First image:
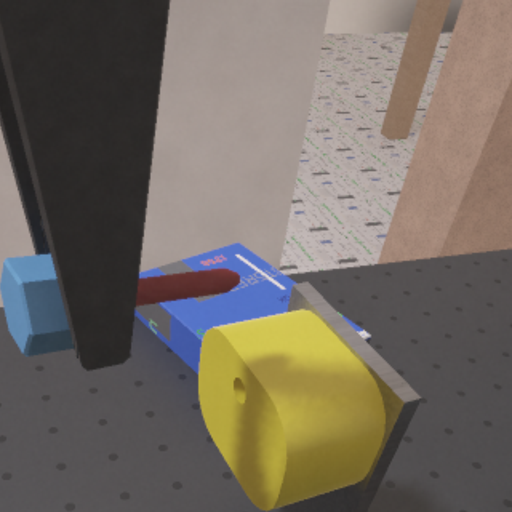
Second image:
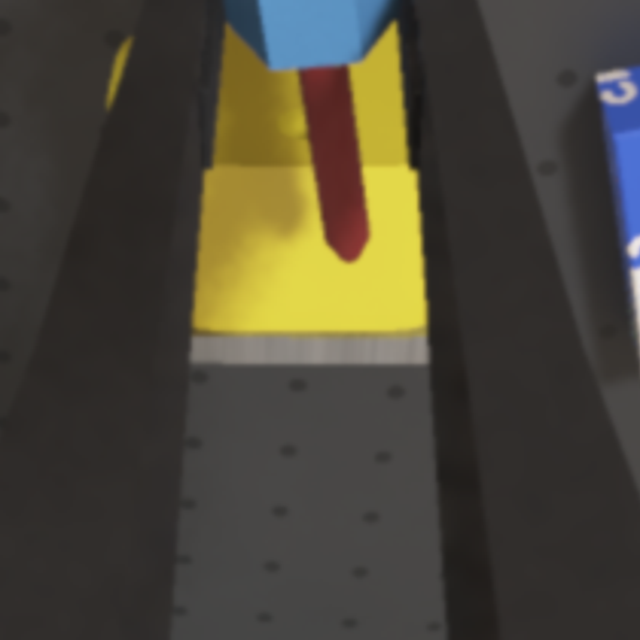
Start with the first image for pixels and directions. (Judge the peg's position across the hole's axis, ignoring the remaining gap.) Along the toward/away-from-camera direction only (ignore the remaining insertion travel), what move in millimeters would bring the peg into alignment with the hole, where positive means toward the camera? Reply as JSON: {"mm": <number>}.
{"mm": -12.8}
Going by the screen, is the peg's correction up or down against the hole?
The correction is down on the screen.
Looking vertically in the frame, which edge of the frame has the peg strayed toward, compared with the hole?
The top edge
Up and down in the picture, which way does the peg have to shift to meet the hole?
Down
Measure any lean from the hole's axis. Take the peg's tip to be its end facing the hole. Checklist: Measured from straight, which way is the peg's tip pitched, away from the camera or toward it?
The tip is pitched 9.4° away from the camera.
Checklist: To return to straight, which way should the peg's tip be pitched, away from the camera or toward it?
The tip should be pitched 9.4° toward the camera.
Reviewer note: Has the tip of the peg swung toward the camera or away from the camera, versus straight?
The tip has swung 9.4° away from the camera.
